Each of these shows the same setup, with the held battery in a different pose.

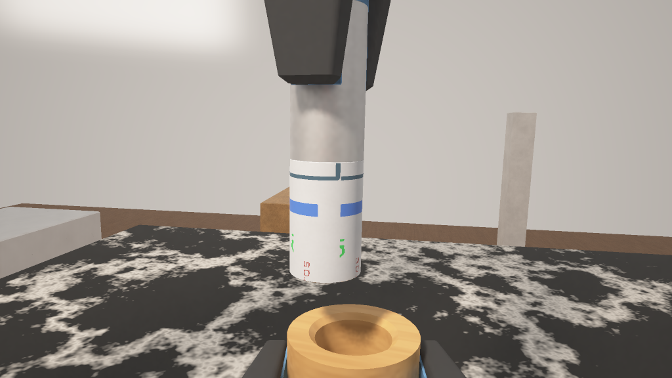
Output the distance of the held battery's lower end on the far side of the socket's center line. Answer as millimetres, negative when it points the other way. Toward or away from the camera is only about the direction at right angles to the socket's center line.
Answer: 1.1
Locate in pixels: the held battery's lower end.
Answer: (325, 271)
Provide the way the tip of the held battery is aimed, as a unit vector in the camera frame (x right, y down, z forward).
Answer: [-0.02, 0.99, 0.16]

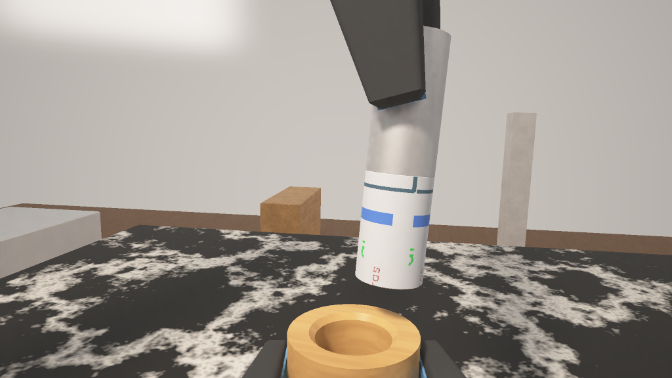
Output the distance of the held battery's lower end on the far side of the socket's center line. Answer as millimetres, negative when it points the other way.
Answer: 7.8
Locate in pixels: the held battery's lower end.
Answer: (388, 278)
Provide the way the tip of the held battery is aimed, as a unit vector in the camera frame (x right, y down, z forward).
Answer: [-0.09, 0.99, 0.11]
